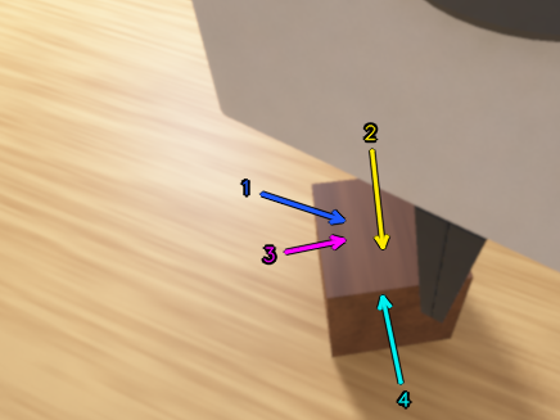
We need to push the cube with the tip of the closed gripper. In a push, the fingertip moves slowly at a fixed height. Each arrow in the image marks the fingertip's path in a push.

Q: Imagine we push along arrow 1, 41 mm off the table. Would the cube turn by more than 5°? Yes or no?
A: Yes
